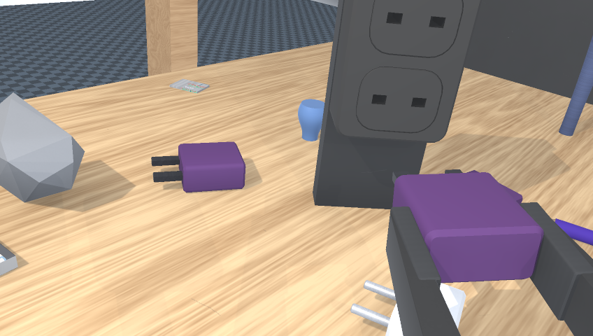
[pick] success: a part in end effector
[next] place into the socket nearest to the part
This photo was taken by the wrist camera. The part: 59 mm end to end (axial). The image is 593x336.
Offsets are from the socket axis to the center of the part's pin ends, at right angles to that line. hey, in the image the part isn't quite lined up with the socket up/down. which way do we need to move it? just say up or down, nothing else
up
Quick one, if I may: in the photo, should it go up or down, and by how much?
Up, 5 mm
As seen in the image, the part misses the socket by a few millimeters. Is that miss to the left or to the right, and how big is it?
To the left, 6 mm
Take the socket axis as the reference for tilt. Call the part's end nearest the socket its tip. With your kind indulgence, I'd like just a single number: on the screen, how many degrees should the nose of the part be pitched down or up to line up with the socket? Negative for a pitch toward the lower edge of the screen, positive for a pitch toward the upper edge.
+3°
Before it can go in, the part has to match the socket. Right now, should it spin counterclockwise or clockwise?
clockwise
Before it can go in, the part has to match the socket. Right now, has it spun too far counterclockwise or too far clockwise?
counterclockwise
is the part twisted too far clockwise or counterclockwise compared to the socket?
counterclockwise
